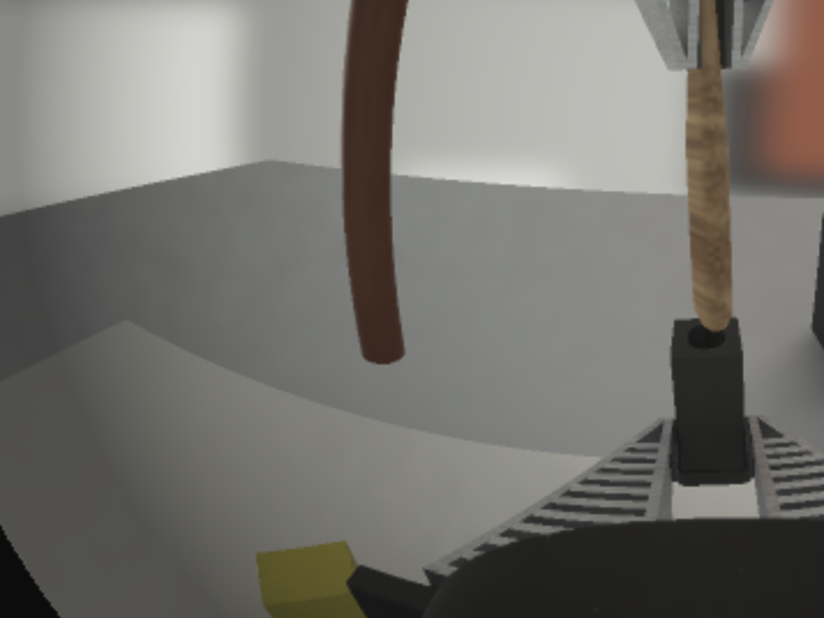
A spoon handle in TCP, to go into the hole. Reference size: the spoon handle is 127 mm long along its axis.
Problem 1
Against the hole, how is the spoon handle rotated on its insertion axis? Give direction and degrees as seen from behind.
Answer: Anticlockwise 26.5°
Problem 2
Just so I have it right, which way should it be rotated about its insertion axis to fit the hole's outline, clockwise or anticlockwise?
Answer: Clockwise
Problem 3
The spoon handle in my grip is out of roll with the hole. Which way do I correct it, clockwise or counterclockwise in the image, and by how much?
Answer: Clockwise, by 26.5°.
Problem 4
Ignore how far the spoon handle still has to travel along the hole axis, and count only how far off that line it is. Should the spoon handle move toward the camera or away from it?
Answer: away
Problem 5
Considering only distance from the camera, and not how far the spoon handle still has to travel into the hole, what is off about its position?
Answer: It is too close to the camera
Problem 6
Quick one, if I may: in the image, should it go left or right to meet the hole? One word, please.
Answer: left
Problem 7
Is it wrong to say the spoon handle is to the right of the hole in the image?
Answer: No
